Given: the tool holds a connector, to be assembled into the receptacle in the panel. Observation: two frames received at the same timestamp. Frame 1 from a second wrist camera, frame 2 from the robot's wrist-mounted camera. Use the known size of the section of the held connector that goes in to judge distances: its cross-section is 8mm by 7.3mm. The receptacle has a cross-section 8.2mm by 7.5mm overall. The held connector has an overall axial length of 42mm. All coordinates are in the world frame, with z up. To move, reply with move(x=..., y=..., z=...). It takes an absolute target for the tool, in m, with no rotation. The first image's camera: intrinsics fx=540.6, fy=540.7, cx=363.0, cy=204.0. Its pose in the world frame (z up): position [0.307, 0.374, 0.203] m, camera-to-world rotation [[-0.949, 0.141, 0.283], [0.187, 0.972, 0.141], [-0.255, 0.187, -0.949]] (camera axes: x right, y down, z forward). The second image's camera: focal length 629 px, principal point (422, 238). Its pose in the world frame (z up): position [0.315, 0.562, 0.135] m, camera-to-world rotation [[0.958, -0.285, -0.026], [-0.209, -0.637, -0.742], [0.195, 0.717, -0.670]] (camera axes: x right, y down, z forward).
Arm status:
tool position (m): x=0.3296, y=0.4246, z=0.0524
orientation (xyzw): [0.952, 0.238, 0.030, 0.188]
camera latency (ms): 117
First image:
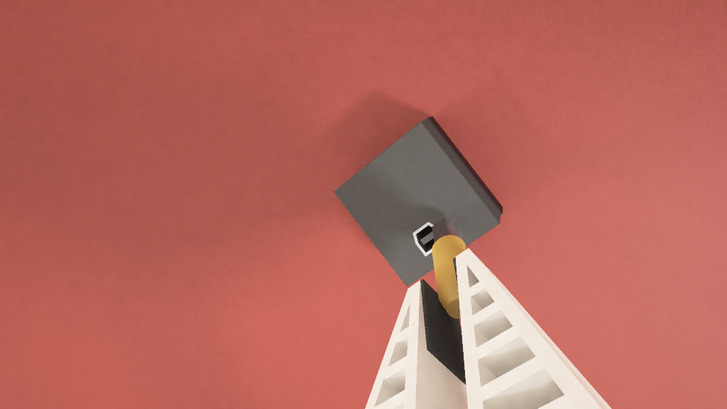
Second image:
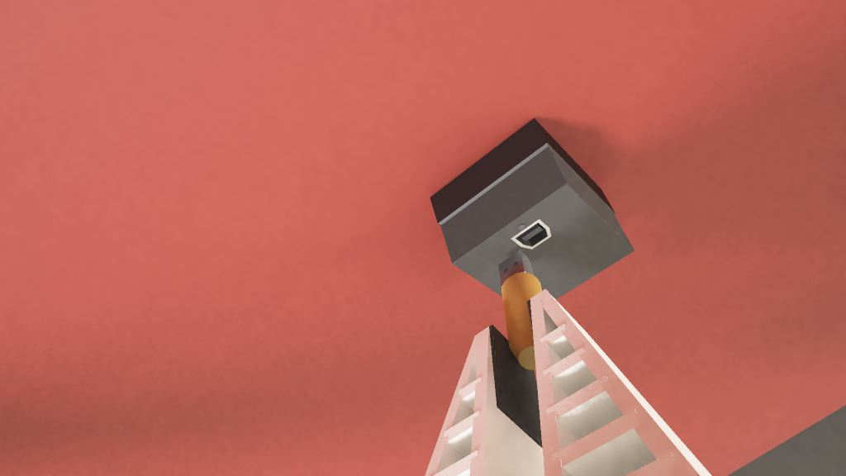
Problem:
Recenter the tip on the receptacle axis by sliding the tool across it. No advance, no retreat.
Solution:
move(x=0.3368, y=0.4285, z=0.0524)
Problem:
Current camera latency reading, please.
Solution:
117 ms
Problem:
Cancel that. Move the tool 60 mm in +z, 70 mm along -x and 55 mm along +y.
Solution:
move(x=0.2596, y=0.4796, z=0.1124)
